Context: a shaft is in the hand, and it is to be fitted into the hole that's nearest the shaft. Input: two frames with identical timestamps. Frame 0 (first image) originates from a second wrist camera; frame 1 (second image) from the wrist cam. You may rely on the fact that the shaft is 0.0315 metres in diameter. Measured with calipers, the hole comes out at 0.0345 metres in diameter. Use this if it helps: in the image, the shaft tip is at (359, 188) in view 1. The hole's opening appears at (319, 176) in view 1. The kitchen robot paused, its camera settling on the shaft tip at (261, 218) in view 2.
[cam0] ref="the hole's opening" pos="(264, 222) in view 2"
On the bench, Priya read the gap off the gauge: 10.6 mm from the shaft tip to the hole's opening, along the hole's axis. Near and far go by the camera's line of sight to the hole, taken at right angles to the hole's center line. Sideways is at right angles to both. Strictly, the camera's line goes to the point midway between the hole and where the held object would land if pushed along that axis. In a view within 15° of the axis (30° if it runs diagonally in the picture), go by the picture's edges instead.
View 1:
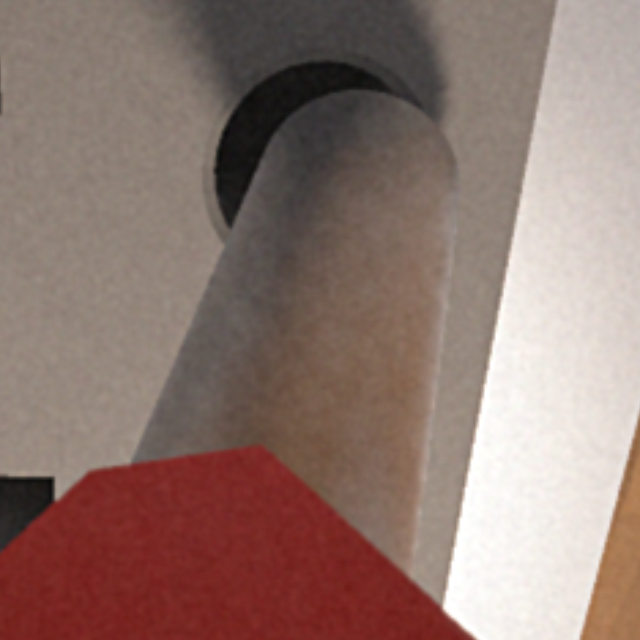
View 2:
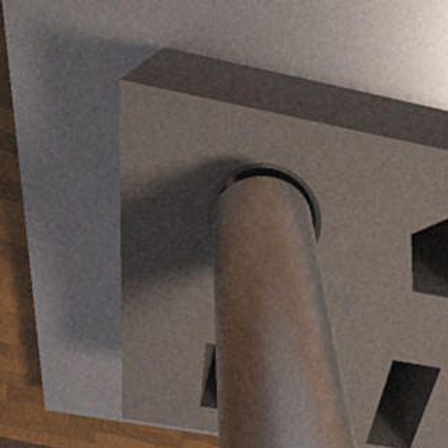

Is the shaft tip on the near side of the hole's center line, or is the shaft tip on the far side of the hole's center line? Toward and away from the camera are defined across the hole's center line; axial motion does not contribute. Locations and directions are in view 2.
near side
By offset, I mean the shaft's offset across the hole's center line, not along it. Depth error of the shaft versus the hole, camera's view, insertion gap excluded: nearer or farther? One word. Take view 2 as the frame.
nearer
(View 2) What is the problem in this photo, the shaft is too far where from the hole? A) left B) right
A
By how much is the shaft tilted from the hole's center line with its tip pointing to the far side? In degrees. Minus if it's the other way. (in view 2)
-12
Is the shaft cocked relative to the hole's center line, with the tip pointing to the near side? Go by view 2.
yes
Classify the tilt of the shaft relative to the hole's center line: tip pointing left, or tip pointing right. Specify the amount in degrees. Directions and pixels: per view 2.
left, 11 degrees
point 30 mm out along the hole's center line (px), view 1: (340, 228)
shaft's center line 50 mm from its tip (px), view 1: (314, 353)
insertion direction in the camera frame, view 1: [-0.03, -0.55, 0.83]
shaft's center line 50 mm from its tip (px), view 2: (273, 329)
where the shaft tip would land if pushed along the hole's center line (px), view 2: (263, 206)
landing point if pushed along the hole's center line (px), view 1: (350, 171)
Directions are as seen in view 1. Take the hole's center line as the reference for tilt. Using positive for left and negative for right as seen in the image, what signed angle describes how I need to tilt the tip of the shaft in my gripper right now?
16°
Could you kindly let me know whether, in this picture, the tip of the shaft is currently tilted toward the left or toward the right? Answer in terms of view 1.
The tip is tilted toward the right.
